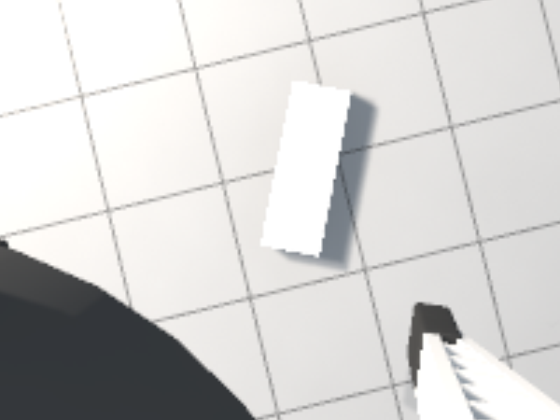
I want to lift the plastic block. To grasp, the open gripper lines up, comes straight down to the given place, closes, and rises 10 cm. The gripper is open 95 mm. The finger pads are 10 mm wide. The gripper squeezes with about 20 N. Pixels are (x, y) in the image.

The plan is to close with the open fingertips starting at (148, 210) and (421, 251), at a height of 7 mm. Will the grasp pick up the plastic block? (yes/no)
yes
